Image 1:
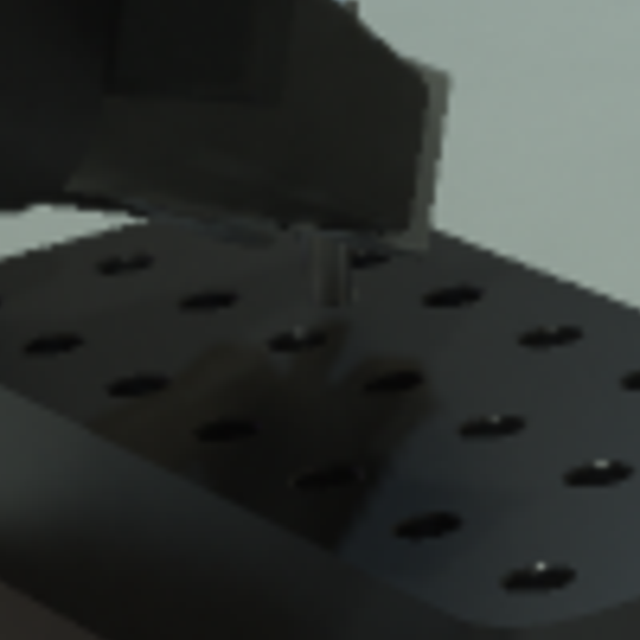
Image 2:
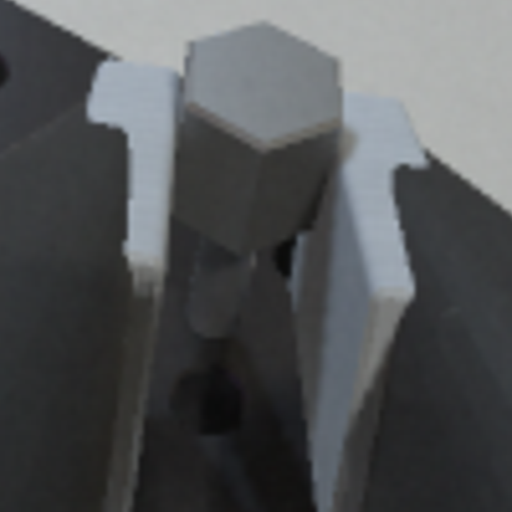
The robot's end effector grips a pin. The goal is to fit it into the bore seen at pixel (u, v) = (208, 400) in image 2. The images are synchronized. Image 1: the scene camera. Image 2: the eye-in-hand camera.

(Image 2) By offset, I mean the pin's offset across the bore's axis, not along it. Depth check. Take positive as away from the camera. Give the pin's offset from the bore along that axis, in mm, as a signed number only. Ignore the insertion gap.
+7.3
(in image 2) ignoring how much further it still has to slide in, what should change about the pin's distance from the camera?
make it closer
